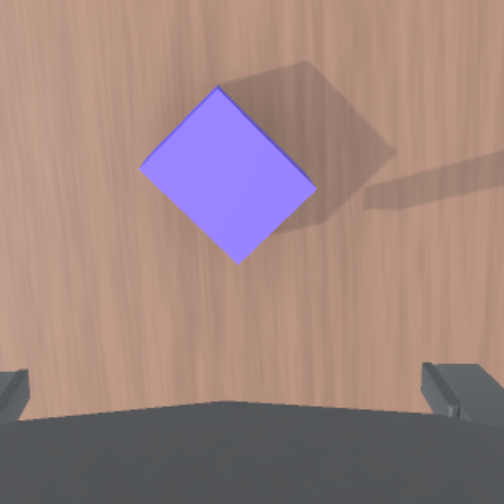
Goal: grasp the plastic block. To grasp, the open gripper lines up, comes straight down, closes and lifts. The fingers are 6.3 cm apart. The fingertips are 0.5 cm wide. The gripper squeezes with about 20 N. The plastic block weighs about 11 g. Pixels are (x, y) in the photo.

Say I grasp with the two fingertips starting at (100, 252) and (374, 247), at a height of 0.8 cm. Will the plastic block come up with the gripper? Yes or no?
No
